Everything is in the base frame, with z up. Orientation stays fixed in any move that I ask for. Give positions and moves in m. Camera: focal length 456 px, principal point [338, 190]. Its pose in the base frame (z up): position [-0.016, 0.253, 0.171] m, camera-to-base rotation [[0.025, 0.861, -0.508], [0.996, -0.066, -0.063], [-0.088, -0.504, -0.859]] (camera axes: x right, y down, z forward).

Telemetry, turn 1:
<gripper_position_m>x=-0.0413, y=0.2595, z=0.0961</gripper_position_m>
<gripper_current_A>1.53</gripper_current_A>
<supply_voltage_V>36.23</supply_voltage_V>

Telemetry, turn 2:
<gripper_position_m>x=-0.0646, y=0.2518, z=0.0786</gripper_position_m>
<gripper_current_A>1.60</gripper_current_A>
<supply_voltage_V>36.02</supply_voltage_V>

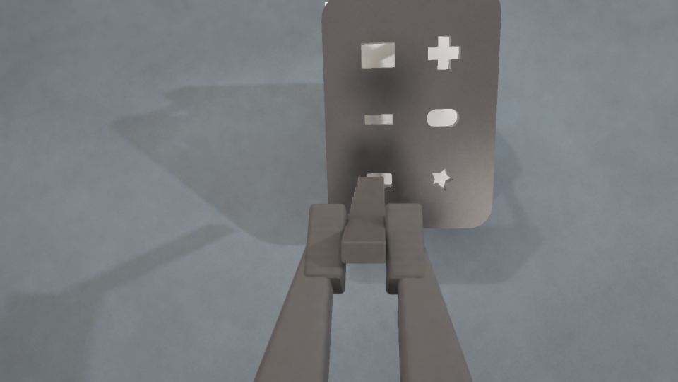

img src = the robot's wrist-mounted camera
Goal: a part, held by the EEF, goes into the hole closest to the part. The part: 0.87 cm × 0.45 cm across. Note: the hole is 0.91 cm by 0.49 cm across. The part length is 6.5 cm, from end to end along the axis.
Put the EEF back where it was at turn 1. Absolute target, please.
x=-0.0413, y=0.2595, z=0.0961

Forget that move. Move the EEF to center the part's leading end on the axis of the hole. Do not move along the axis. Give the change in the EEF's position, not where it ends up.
x=0.0012, y=0.0025, z=-0.0010

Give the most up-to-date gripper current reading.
1.60 A

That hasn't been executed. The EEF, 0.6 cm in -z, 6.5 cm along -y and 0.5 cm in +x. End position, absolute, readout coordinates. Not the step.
x=-0.0596, y=0.1868, z=0.0726
